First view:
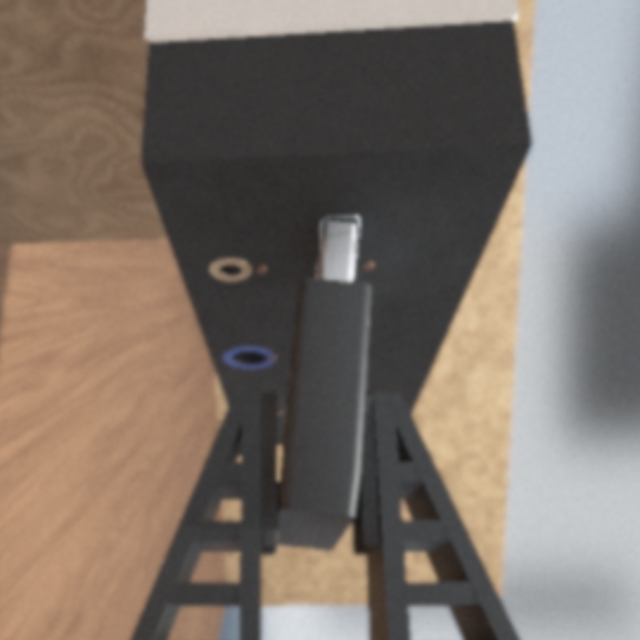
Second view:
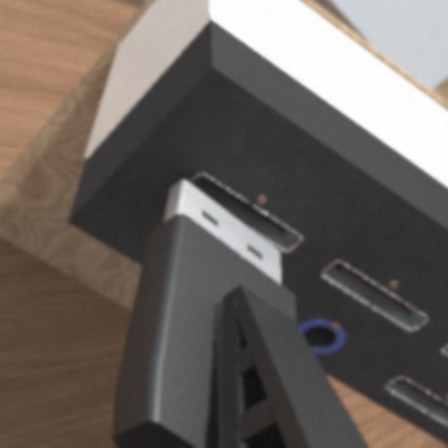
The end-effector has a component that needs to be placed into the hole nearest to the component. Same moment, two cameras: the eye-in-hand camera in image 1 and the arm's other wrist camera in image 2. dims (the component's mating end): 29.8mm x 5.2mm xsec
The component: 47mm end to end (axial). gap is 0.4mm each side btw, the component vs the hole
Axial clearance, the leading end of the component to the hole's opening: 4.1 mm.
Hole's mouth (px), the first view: [337, 266]
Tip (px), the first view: [330, 272]
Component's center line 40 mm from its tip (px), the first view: [313, 490]
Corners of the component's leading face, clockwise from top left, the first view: [323, 219], [356, 222], [336, 314], [310, 312]
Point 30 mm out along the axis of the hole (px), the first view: [342, 418]
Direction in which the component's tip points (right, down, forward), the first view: [0.10, -0.94, 0.33]
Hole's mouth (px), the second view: [245, 213]
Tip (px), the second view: [225, 221]
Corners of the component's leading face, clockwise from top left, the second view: [168, 189], [183, 178], [281, 252], [265, 261]
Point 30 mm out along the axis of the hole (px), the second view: [255, 340]
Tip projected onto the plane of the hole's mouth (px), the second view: [225, 207]
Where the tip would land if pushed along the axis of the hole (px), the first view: [329, 252]
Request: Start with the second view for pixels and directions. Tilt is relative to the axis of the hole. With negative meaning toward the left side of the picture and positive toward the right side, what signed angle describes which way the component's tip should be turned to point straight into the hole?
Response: -5.3°
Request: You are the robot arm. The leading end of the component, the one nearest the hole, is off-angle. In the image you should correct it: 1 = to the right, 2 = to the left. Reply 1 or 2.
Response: 2
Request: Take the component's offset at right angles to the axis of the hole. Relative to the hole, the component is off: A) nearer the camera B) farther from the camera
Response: A
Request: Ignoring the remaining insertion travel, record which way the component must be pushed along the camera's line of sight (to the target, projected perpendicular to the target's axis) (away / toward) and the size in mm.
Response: Away, 2.1 mm
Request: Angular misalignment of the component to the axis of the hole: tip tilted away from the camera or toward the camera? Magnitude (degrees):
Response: Toward, 2.9°
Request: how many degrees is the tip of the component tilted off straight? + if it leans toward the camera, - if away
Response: +2.9°
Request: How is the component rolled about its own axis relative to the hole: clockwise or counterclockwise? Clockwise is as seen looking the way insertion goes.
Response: Clockwise
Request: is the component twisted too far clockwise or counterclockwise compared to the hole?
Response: clockwise
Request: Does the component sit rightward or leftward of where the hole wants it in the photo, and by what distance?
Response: Leftward, 4.5 mm
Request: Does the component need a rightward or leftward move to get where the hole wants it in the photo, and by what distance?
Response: Rightward, 4.5 mm
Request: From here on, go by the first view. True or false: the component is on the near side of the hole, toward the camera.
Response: True
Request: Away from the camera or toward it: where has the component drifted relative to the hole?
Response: Toward it
